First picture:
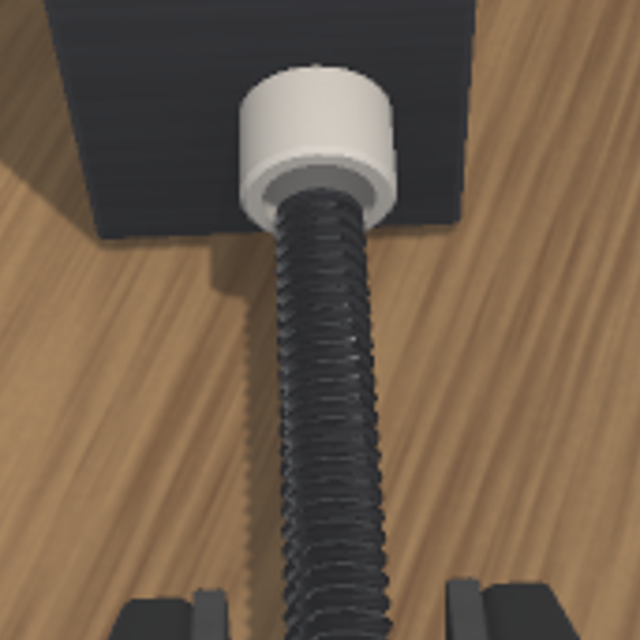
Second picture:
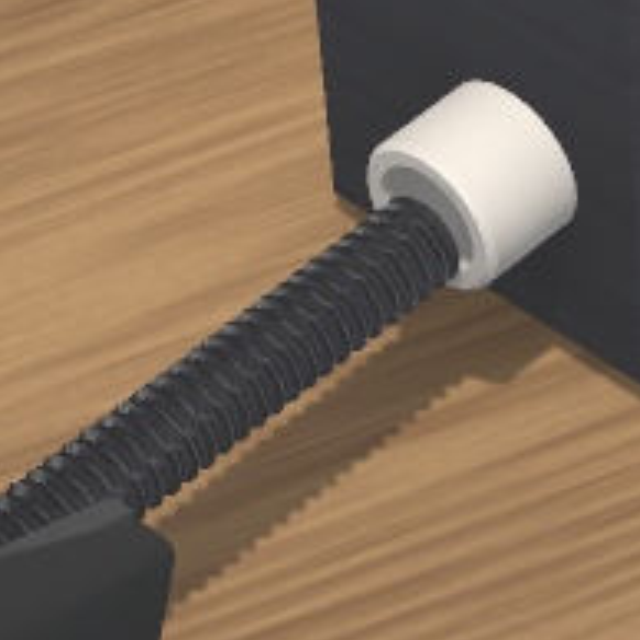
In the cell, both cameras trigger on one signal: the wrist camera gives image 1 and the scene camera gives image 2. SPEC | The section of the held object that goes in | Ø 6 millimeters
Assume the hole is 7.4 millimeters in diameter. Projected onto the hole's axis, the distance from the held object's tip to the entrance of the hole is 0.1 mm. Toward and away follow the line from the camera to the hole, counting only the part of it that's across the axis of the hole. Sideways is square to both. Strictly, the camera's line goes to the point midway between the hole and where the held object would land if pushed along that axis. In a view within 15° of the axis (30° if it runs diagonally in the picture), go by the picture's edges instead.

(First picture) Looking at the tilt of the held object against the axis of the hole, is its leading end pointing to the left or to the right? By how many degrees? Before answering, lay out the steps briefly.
Leading end at [319, 212]
20 mm back along its center line: [331, 492]
If it were straight, that would be at [331, 492]
The difference has a component of 0.0 px to the right
At about 17.45 px/mm, that's 0.0 / 17.45 = 0.0 mm
Its rear end leans asin(0.0 / 20) = 0° that way
So: 0°

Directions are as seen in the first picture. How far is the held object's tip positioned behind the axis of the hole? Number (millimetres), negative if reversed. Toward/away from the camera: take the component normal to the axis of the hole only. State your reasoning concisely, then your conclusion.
The first picture: leading end at [319, 212], hole at [318, 199]
The second picture: leading end at [426, 236], hole at [426, 220]
Let g be the gap along the axis, d the offset away from the first picture's camera, and s the offset to the right in the first picture
s ≈ 0.0 mm
In the first picture it looks 0.8 mm out along the axis: 0.8 g + 0.6 d = 0.8
In the second picture it looks 0.7 mm across the axis (down is positive): 0.6 d + 0.8 s = 0.7
Solving: g = 0.1 mm, d = 1.2 mm
So: 1.2
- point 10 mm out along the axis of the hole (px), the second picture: [299, 316]
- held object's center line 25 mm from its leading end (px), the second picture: [96, 487]
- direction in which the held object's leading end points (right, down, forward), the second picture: [0.59, -0.46, 0.66]
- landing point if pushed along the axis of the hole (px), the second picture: [427, 234]
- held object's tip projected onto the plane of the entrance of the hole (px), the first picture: [319, 211]
